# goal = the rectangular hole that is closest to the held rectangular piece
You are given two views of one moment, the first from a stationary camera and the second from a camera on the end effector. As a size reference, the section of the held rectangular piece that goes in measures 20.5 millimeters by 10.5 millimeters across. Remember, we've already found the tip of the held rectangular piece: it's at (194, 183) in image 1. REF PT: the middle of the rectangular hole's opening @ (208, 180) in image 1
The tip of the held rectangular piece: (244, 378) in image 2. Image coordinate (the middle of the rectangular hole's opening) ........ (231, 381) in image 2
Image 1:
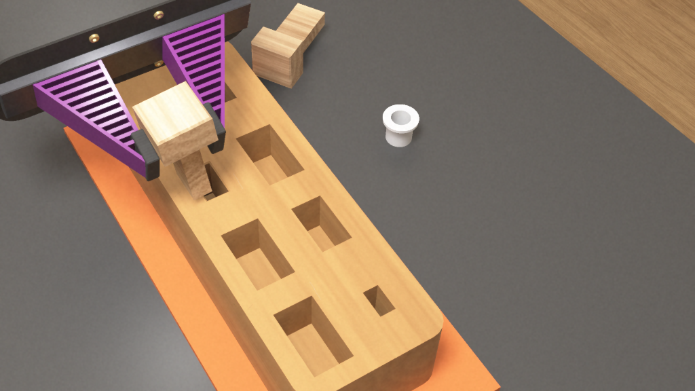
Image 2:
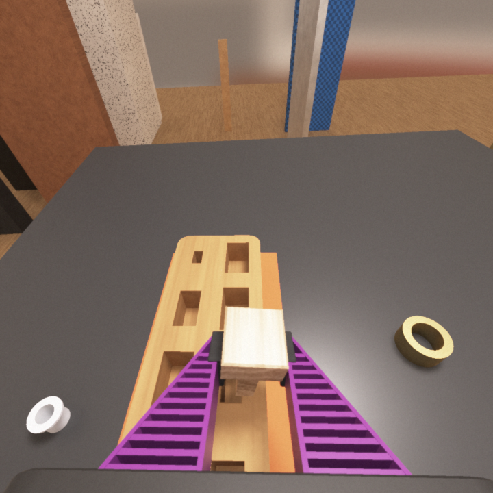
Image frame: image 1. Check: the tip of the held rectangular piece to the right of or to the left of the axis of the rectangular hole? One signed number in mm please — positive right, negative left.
-7.2
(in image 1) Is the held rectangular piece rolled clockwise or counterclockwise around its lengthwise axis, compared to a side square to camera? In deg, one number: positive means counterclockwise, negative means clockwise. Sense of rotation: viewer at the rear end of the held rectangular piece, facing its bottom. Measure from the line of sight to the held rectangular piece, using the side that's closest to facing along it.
12.6
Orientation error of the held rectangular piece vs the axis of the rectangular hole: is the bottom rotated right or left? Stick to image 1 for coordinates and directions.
right
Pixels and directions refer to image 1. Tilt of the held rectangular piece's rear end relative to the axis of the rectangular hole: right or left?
left
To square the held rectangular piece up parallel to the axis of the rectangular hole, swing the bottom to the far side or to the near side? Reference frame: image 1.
near side
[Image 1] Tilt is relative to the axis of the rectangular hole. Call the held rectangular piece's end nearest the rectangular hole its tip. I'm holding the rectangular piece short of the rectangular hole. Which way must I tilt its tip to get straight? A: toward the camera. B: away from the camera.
A
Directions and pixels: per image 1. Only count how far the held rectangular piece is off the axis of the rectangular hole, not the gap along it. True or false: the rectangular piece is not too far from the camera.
True
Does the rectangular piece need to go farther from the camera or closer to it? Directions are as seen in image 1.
Farther from the camera, by 3.8 mm.
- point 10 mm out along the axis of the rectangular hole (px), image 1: (206, 168)
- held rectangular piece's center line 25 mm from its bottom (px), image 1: (185, 154)
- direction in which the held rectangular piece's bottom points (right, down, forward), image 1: [0.06, 0.58, 0.82]
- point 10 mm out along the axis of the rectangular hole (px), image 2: (230, 376)
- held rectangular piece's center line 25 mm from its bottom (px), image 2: (248, 362)
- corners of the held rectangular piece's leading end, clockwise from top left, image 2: (237, 361), (251, 362), (251, 395), (236, 394)
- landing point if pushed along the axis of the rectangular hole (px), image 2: (244, 380)
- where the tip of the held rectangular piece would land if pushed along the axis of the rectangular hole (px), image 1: (195, 188)
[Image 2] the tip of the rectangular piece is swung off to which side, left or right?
left
